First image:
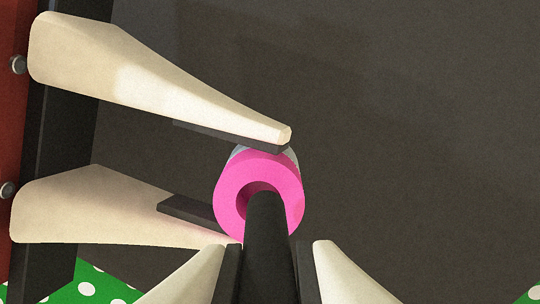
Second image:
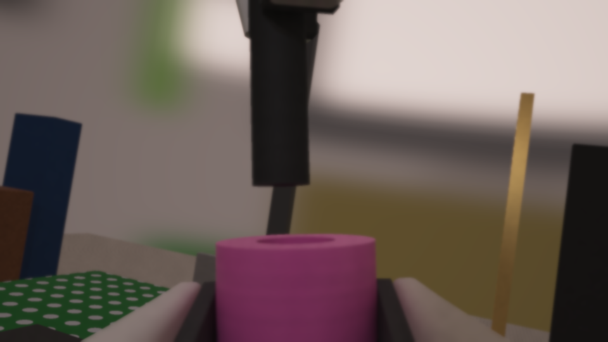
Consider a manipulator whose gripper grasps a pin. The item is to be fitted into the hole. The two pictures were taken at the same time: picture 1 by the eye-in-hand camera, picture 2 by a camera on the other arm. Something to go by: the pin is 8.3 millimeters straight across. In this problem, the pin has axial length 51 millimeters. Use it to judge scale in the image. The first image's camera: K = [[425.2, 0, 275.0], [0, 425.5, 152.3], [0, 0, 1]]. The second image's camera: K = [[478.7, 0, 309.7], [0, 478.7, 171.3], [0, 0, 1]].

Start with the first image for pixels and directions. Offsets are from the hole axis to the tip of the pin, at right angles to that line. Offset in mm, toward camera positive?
1.8 mm
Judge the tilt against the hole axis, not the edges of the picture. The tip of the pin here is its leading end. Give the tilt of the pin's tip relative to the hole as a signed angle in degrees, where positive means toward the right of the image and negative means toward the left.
-2.0°
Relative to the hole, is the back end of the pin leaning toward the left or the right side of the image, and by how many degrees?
Toward the right side, 2.0 degrees
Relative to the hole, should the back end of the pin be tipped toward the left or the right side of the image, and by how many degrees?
Toward the left side, 2.0 degrees
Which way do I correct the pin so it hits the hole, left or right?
left
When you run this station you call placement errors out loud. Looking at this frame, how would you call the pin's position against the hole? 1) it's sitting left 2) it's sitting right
2
